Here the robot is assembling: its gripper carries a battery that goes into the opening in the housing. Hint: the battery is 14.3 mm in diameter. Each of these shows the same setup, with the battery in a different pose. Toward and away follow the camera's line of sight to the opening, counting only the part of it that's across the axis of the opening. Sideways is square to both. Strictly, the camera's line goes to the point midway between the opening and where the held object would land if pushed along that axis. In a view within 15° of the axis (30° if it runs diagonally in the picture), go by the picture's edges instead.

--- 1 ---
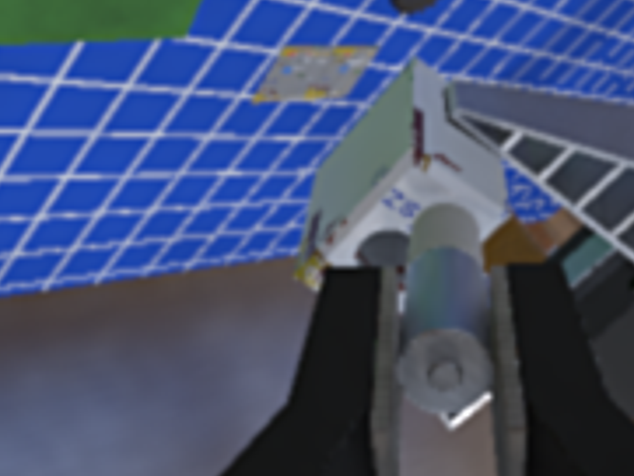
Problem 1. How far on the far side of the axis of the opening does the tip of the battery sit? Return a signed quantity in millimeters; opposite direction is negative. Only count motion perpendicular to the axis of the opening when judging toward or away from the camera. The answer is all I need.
-12.9
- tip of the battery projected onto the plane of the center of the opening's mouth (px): [444, 215]
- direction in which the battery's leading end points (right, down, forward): [0.03, -0.29, 0.96]

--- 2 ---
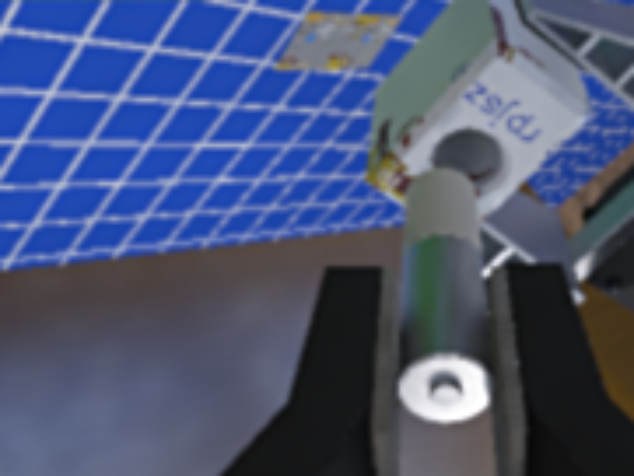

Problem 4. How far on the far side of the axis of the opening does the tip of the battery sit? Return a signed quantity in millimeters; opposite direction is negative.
0.3
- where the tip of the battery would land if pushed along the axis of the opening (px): [440, 166]
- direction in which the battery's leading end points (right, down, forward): [0.00, -0.51, 0.86]

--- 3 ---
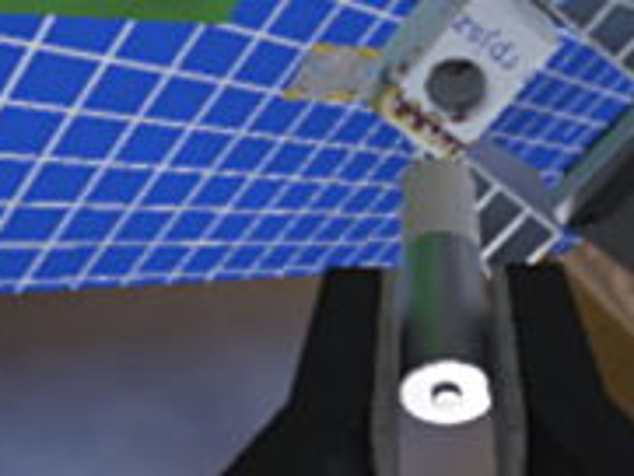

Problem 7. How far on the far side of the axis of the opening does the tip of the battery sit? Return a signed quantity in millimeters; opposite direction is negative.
2.8
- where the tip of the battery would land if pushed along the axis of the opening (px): [436, 100]
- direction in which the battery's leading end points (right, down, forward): [-0.01, -0.57, 0.82]

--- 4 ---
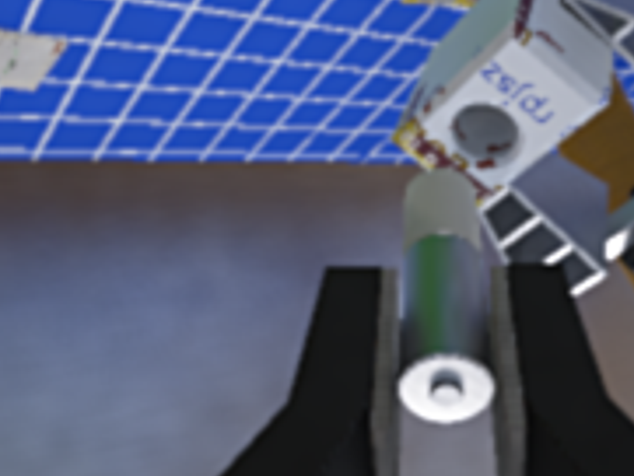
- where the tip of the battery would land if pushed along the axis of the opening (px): [462, 132]
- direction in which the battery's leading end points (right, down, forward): [0.00, -0.51, 0.86]

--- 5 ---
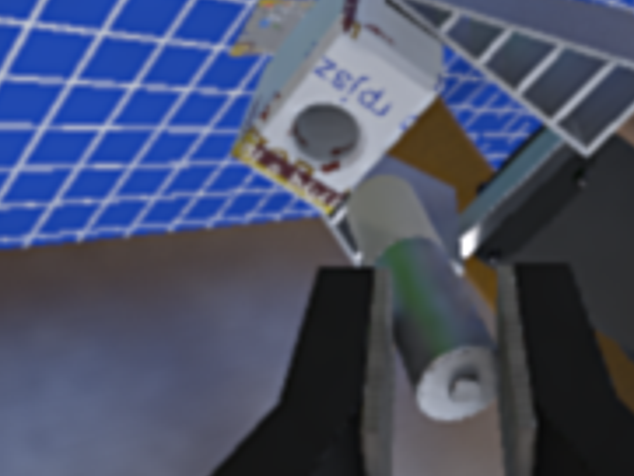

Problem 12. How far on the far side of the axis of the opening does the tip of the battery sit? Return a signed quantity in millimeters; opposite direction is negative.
0.7
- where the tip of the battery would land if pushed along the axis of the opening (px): [384, 148]
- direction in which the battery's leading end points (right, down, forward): [-0.29, -0.47, 0.84]

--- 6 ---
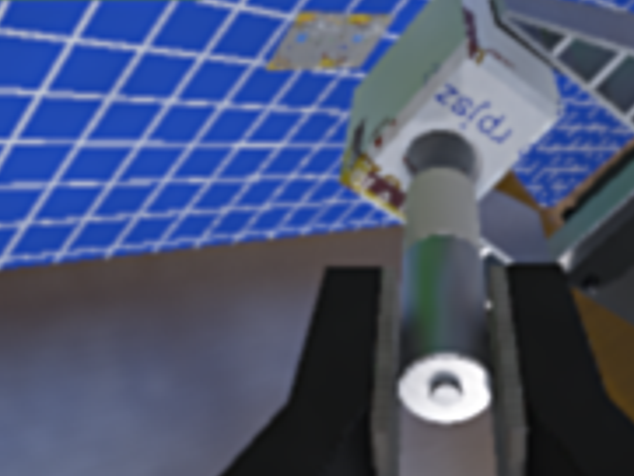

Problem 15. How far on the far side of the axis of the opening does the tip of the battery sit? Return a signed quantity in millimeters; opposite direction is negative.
0.0
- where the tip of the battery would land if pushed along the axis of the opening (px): [439, 164]
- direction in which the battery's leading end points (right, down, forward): [0.00, -0.51, 0.86]

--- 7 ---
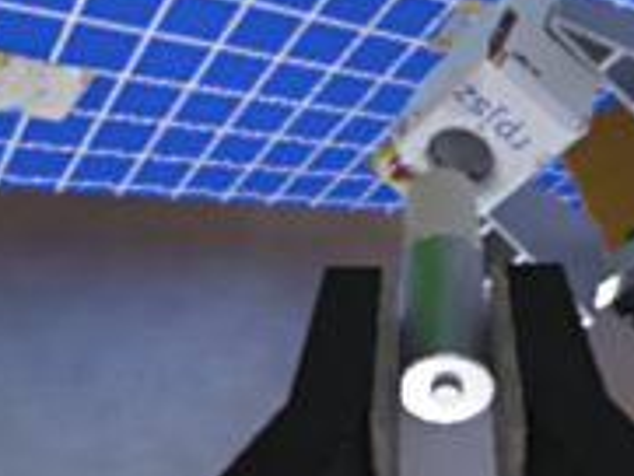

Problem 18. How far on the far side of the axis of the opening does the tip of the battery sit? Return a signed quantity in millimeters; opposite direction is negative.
0.0
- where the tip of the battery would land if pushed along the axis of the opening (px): [458, 162]
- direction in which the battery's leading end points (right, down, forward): [0.00, -0.51, 0.86]

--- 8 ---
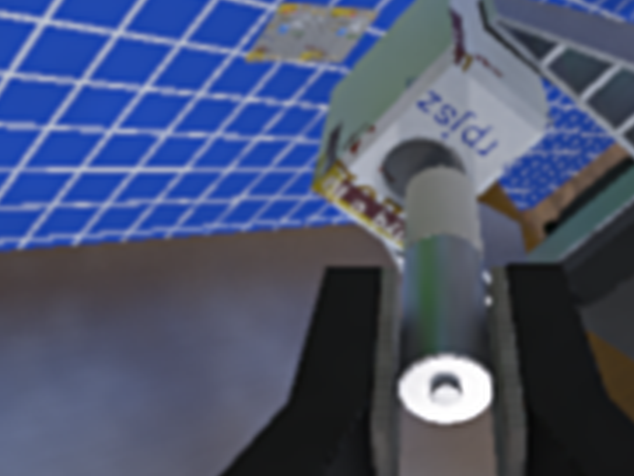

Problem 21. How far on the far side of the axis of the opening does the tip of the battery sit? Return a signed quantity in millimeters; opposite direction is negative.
3.4
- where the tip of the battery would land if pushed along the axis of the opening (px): [440, 188]
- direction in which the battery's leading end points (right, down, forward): [0.00, -0.51, 0.86]
